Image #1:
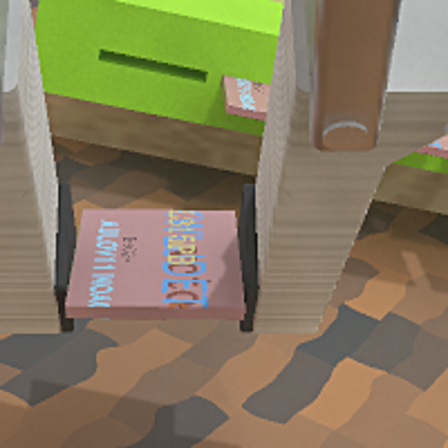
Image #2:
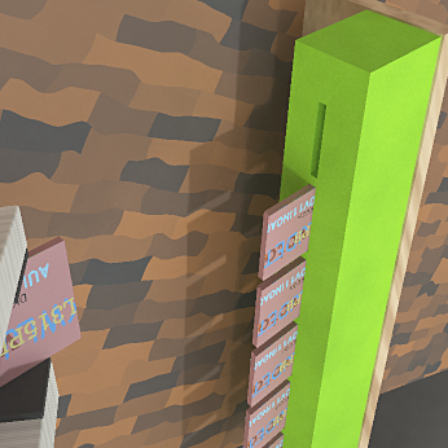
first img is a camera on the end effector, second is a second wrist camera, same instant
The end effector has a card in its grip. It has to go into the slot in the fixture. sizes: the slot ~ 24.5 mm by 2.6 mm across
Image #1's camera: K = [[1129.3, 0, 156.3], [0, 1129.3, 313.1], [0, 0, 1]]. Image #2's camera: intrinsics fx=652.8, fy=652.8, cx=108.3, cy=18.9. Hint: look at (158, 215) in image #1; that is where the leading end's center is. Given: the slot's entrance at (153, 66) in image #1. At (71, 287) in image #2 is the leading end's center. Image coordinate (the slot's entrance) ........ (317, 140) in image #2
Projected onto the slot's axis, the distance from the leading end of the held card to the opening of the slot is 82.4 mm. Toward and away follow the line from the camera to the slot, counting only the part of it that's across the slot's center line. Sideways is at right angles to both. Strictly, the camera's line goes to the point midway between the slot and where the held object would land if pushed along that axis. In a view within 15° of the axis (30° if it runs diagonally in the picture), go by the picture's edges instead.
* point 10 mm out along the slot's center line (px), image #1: (153, 79)
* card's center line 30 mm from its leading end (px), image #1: (155, 305)
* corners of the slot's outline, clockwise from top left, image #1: (100, 49), (208, 71), (205, 82), (98, 60)
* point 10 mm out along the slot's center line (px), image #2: (293, 154)
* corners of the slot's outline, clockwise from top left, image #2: (318, 101), (326, 105), (317, 178), (309, 173)
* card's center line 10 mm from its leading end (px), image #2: (29, 310)
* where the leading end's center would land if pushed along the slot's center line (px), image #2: (319, 145)
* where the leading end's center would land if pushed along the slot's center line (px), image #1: (158, 63)
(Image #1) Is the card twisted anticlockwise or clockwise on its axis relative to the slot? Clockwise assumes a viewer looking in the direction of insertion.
anticlockwise
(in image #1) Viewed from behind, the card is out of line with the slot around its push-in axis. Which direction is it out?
Counterclockwise
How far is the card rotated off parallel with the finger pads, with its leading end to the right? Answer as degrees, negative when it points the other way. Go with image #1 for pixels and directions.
+1
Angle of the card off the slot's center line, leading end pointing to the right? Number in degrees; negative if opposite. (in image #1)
+1
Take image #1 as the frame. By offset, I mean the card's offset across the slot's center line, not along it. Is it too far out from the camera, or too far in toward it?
Too far in toward the camera, 0.6 mm.
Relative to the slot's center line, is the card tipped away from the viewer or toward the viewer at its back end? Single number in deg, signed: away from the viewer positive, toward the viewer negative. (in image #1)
0
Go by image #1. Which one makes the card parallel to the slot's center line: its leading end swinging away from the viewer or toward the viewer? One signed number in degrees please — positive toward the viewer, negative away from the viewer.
0
